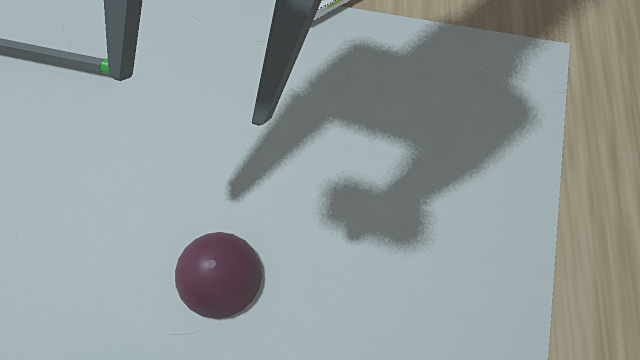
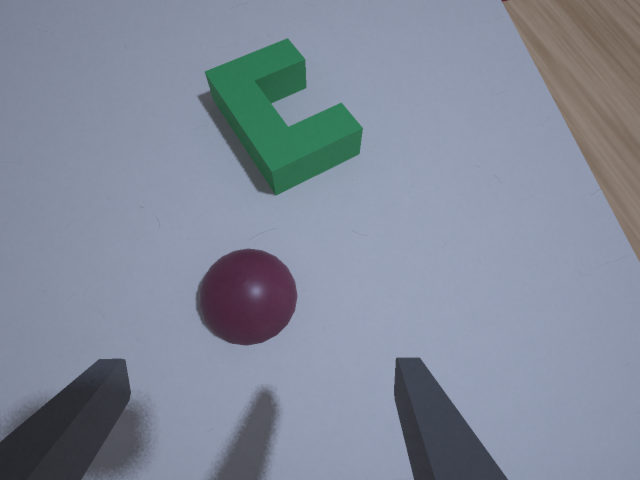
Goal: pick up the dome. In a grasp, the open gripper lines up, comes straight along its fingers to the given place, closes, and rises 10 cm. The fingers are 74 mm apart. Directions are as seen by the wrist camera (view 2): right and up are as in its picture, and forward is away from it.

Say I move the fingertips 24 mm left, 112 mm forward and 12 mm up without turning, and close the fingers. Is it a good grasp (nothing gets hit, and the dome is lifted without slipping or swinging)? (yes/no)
yes
